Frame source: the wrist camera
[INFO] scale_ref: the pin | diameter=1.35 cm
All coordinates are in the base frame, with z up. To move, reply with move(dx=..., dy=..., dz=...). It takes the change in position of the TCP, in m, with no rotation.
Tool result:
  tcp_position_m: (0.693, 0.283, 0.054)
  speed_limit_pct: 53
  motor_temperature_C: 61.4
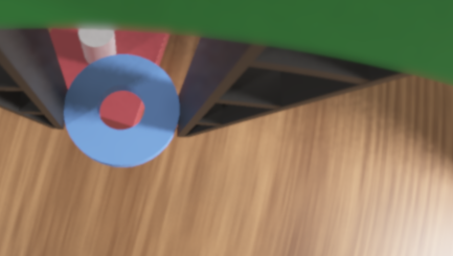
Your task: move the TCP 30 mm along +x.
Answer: move(dx=0.030, dy=0.000, dz=0.000)
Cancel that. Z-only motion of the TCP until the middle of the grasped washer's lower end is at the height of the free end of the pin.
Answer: move(dx=0.000, dy=0.000, dz=-0.009)
